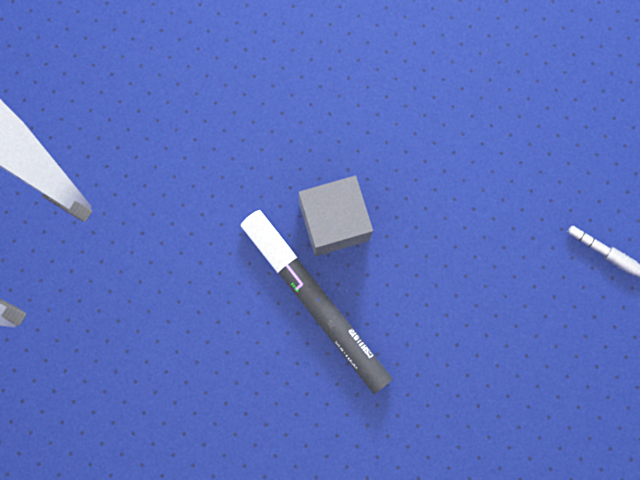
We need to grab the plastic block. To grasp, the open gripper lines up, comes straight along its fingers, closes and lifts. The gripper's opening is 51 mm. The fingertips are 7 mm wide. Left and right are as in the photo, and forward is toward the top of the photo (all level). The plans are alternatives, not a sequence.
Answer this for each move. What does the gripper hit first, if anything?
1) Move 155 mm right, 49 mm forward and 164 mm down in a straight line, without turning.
The plastic block
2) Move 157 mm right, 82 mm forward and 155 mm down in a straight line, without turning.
The plastic block
